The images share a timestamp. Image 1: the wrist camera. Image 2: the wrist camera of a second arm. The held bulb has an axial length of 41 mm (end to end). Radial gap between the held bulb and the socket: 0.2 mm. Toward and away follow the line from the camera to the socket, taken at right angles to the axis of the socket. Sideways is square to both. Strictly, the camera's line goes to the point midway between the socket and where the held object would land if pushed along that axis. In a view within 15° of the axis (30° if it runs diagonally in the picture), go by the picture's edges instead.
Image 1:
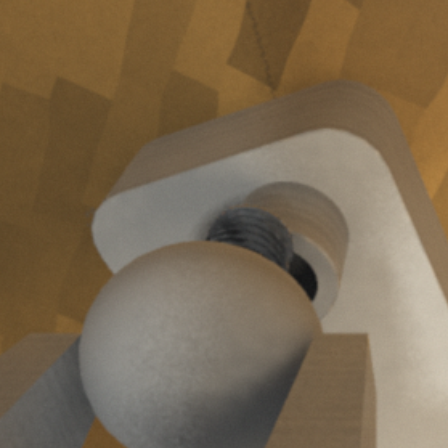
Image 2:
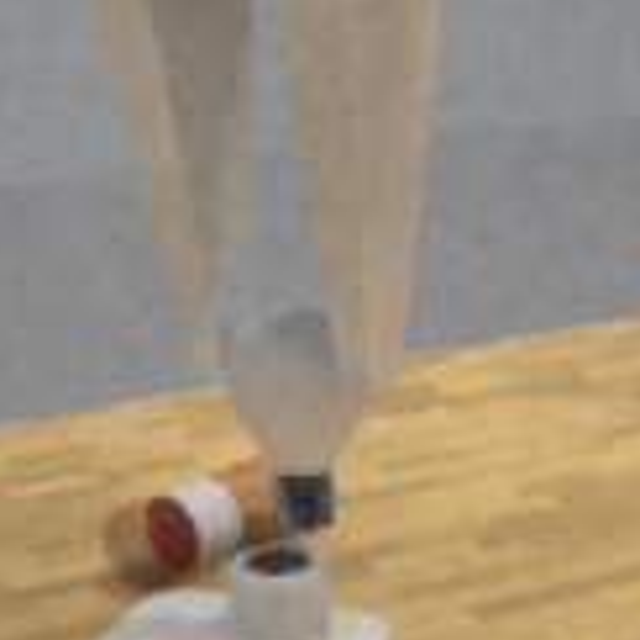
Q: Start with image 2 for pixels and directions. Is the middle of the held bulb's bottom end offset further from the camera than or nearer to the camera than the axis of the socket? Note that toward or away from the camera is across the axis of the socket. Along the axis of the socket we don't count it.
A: further

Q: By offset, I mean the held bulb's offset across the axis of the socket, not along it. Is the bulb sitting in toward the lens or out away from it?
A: out

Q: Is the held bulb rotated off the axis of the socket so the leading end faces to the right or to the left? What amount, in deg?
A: 0 degrees
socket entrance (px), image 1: [277, 281]
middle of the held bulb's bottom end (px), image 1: [253, 239]
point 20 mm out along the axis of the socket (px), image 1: [253, 360]
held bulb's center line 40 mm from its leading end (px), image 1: [182, 426]
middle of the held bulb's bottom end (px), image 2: [305, 522]
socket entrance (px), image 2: [277, 561]
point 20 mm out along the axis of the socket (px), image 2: [273, 459]
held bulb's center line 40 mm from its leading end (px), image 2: [296, 316]
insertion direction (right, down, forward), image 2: [0.07, 0.93, 0.36]
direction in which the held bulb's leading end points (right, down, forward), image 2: [0.07, 0.93, 0.36]
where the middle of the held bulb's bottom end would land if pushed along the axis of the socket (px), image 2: [305, 543]
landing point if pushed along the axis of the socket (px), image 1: [258, 225]
